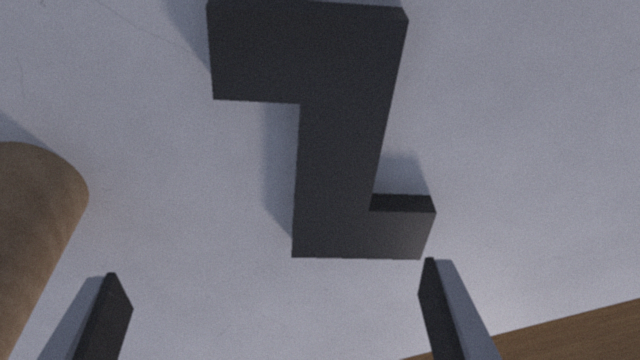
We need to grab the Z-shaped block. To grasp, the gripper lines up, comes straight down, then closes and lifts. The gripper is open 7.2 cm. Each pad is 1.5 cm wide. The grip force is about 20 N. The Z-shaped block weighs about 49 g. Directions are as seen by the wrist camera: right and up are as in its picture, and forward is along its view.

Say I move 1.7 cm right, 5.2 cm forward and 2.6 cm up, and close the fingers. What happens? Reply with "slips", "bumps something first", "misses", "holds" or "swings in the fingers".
misses

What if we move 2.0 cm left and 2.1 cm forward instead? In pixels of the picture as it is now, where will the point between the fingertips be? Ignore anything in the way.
(212, 265)

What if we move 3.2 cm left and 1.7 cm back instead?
(107, 302)

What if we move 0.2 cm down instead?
(274, 289)
